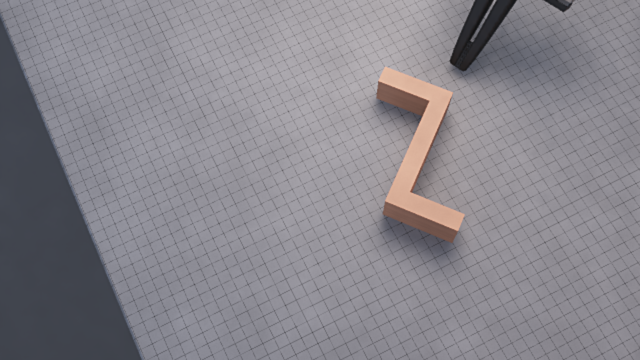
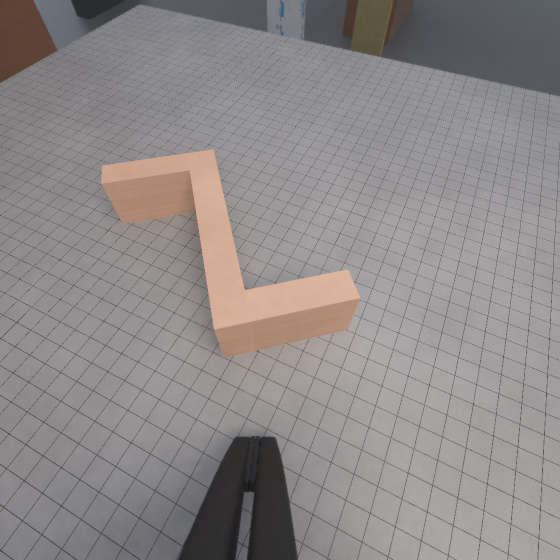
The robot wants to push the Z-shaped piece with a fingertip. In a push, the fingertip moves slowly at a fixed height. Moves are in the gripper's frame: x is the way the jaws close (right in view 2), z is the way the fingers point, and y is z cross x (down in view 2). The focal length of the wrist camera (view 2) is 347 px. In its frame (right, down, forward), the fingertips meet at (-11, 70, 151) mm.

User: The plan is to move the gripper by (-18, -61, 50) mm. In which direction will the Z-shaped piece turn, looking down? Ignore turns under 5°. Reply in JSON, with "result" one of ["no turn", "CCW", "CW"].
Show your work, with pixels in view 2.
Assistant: The push goes from (255, 440) to (229, 288).
In view 2, it goes mostly up.
The center of mass is at (218, 243). Projected to the push's height, it's at (220, 254).
The push's line passes through the center of mass.
Pushing up, through the center of mass, slides it with almost no turn.
Answer: {"result": "no turn"}
